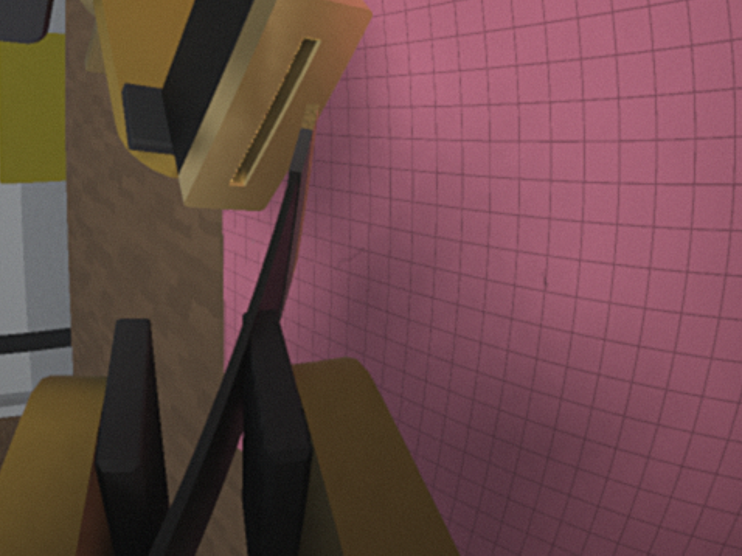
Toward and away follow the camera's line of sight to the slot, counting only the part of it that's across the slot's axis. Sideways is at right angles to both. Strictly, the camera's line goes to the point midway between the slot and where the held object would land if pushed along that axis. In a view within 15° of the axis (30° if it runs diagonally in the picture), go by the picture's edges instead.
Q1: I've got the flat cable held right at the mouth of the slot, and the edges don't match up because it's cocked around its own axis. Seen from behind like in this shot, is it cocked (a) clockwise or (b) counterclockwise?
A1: b
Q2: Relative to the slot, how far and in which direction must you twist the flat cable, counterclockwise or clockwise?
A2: Twist it 20° clockwise.
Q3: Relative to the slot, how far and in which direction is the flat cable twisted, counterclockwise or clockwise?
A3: It's twisted 20° counterclockwise.
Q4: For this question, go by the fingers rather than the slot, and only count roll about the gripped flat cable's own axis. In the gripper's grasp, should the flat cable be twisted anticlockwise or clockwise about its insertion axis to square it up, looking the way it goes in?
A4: Anticlockwise
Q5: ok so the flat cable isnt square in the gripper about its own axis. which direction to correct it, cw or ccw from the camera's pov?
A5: ccw
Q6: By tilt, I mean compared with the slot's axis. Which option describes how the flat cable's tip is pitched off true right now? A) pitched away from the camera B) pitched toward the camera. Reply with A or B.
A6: A
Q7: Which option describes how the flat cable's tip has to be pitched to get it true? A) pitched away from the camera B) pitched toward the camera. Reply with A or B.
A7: B
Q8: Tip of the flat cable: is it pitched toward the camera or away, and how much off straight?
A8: Away, 16°
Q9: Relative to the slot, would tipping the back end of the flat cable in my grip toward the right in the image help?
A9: Yes
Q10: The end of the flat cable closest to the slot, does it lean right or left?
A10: It leans right.
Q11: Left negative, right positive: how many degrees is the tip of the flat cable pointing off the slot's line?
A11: 24°
